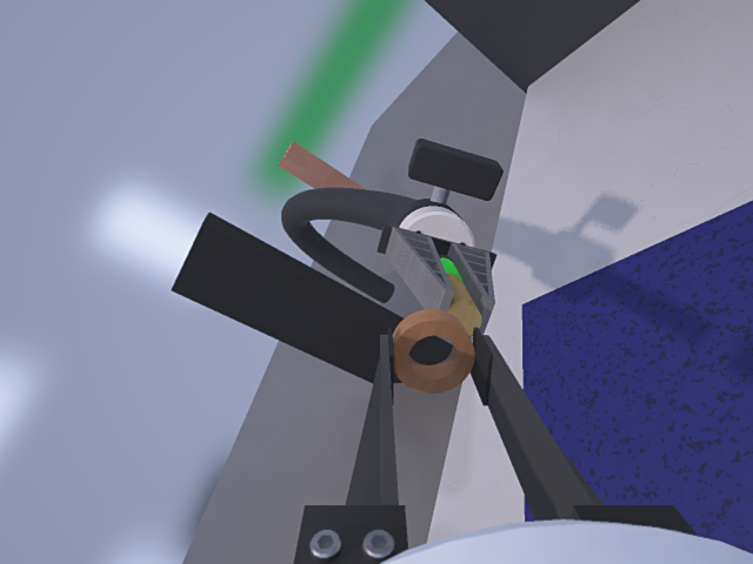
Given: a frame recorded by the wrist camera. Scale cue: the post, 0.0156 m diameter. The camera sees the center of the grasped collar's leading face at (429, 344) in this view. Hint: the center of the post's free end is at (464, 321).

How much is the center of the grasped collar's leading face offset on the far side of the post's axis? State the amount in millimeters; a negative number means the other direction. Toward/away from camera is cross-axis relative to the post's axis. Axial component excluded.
-15
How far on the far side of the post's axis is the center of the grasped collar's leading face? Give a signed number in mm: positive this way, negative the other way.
-15
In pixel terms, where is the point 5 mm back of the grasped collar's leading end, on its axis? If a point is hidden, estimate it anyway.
(431, 351)
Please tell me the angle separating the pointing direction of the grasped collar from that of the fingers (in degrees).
0 degrees
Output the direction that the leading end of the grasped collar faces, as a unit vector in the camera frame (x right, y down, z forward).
[0.00, -0.32, 0.95]
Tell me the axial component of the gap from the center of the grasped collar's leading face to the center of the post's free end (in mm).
43 mm
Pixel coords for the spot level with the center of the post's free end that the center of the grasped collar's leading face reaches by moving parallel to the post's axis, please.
(420, 302)
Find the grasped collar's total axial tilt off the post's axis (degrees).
2 degrees
